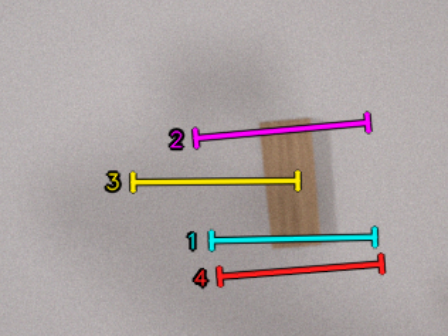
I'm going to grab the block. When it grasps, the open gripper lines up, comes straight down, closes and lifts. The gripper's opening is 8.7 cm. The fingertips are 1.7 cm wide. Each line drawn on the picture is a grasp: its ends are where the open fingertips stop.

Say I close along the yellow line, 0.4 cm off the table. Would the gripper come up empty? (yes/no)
yes
